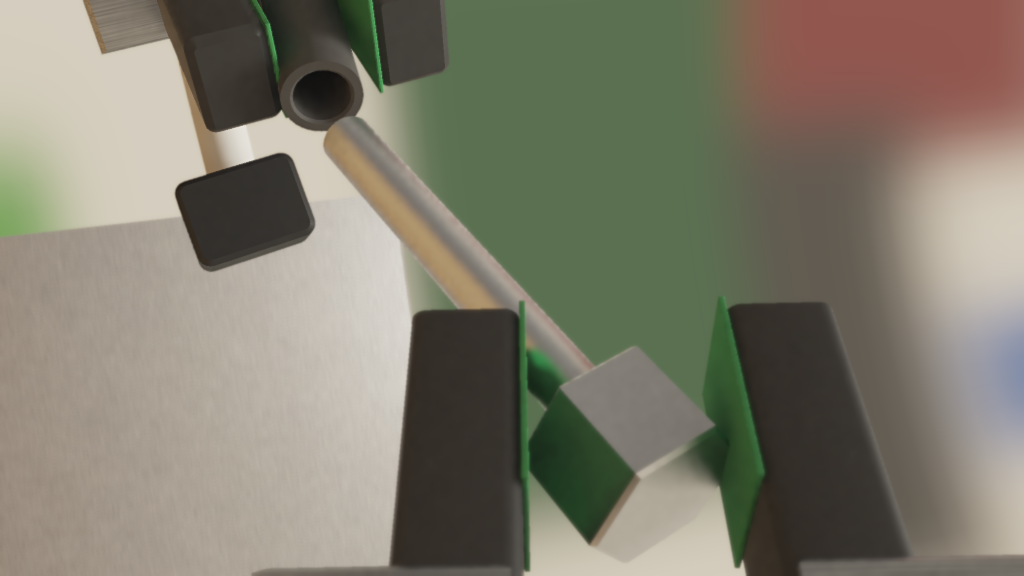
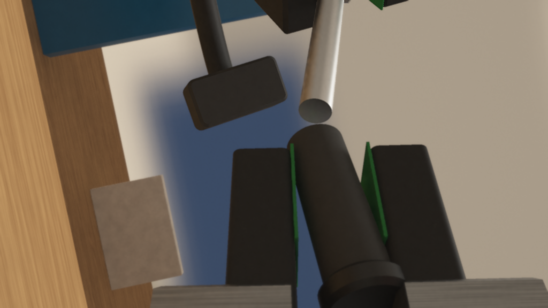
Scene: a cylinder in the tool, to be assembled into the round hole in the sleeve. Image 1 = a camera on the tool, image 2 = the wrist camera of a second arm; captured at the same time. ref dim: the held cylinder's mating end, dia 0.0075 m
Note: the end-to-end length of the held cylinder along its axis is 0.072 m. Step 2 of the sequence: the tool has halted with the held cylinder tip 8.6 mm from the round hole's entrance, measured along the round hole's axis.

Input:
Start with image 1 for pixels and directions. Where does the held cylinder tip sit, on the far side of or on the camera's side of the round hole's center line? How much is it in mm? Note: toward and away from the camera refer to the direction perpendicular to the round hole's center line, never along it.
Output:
2.0 mm to the far side
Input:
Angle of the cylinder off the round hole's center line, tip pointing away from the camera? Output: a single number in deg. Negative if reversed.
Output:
-2.9
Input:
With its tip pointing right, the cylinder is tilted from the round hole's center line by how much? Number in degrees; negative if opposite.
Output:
-18.3
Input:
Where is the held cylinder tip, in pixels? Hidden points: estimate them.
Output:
(346, 139)
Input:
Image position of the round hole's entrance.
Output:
(322, 97)
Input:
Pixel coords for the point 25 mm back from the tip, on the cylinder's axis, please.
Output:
(436, 238)
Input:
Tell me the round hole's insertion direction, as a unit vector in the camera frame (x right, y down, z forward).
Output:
[-0.27, -0.68, 0.68]
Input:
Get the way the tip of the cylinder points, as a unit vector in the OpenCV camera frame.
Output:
[-0.56, -0.60, 0.57]
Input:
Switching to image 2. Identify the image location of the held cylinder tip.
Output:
(315, 111)
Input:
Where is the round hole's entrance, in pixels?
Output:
(314, 145)
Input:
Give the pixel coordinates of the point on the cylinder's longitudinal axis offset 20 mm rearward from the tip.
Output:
(322, 56)
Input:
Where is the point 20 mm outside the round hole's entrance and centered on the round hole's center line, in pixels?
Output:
(295, 87)
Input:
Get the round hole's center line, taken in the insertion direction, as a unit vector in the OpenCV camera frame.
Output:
[0.18, 0.70, -0.69]
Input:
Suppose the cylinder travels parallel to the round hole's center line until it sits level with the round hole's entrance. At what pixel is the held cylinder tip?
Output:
(324, 137)
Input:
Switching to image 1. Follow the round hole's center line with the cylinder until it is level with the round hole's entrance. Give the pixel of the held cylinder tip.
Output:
(338, 105)
